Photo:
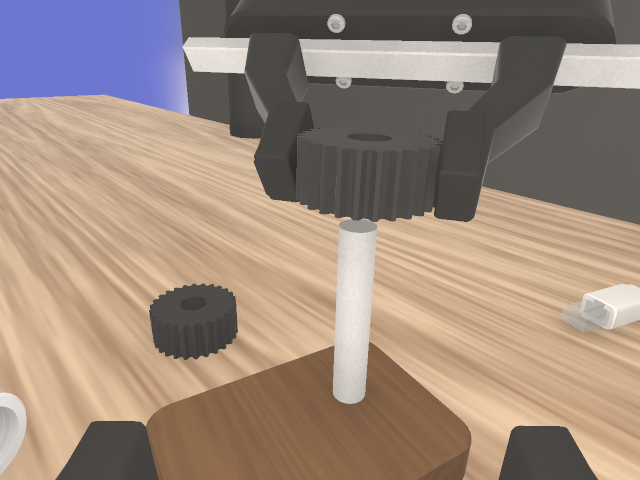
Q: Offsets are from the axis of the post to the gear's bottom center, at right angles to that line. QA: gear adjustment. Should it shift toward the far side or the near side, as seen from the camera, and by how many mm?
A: Far side, 3 mm
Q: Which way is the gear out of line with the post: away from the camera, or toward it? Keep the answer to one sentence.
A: It is out of line toward the camera.
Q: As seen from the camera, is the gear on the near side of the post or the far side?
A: near
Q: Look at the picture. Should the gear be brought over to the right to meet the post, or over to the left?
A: left
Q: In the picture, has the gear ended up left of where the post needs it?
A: No
